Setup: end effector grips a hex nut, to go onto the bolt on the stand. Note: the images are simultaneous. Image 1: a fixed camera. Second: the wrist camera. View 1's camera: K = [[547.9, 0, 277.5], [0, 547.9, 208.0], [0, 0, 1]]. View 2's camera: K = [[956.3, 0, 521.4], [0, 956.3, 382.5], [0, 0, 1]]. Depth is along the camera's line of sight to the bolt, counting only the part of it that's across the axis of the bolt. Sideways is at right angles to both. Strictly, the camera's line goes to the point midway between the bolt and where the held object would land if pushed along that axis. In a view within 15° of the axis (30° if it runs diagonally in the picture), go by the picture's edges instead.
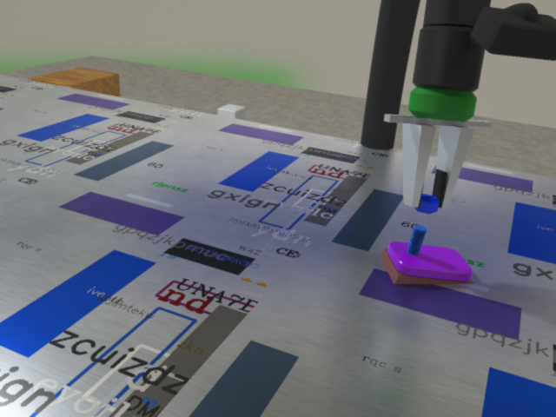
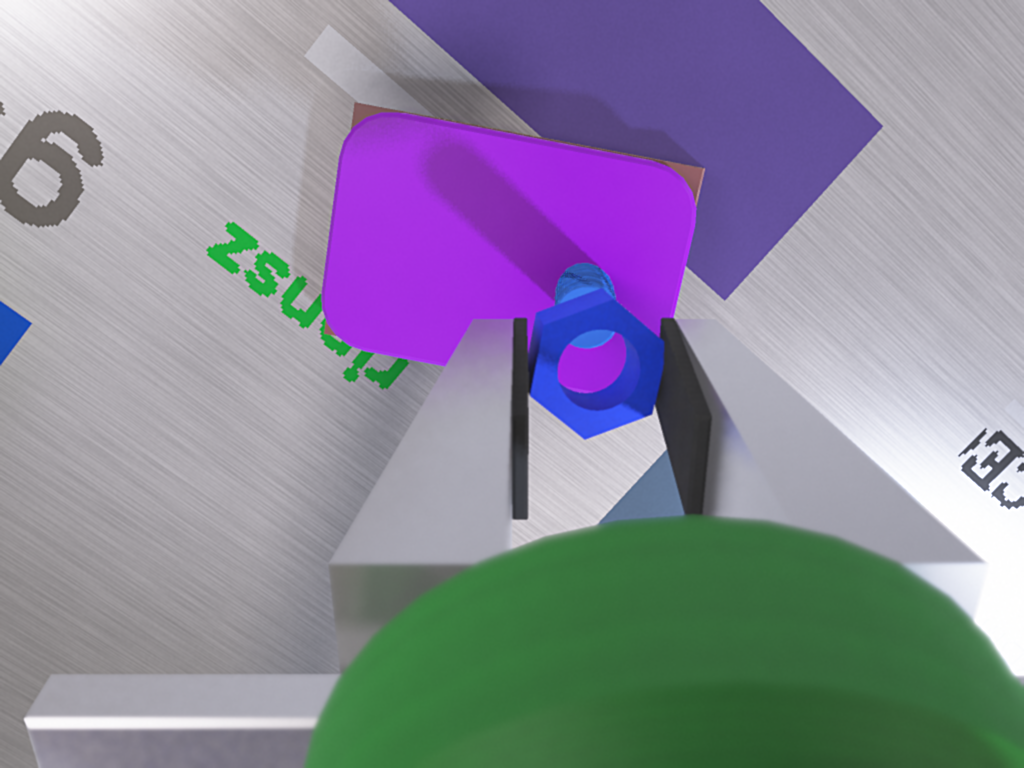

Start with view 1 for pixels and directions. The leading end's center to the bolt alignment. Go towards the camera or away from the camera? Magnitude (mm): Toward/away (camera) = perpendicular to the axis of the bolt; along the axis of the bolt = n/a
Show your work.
Leading end at x=425, y=208, bolt at x=420, y=227
Gap along the axis ≈ 18.1 mm
Pushed straight on, it lands at x=419, y=226
Its miss has a component of 0.8 px away from the camera
Scale that way ≈ 0.4 px/mm
Offset = 0.8 / 0.4 = 2.0 mm
Answer: Towards, 2.0 mm

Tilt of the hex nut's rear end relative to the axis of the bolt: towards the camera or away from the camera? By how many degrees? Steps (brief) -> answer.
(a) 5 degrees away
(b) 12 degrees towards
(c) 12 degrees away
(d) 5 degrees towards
If it were straight, the hex nut would be seen about 70° from end-on
It's seen about 65° from end-on
Its rear end leans 70 - 65 = 5° towards the camera, so its leading end points away from the camera
Answer: d

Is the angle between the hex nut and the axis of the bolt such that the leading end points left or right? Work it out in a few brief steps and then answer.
Leading end at x=425, y=208
10 mm back along its center line: x=427, y=199
If it were straight, that would be at x=428, y=199
The difference has a component of 1.4 px left
At about 1.13 px/mm, that's 1.4 / 1.13 = 1.2 mm
Its rear end leans asin(1.2 / 10) = 7° that way, so its leading end points right
Answer: Right
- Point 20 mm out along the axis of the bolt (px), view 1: x=427, y=208
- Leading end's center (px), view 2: x=587, y=355
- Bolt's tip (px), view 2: x=586, y=317
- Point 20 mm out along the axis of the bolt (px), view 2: x=588, y=342
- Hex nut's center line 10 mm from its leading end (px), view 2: x=598, y=370
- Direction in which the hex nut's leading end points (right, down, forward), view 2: [-0.11, -0.26, 0.96]
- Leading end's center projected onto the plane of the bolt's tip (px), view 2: x=585, y=331

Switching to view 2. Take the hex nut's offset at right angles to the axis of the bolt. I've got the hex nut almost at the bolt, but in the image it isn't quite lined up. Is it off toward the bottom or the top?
bottom

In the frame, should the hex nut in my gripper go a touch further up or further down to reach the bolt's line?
up
